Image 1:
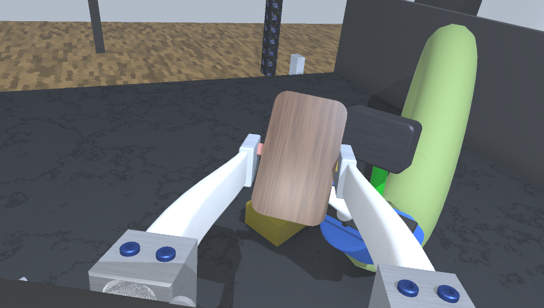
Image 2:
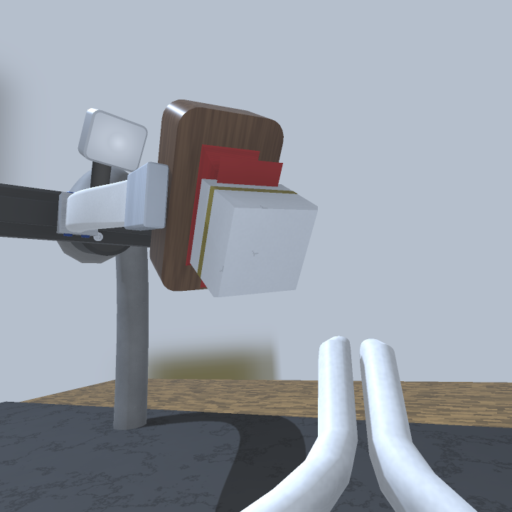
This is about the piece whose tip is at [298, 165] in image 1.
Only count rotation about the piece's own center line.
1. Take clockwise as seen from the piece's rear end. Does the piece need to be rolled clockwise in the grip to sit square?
No
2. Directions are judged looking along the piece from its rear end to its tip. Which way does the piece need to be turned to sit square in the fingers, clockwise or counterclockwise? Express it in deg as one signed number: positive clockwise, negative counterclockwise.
-6.1
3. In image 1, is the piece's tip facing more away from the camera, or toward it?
Away
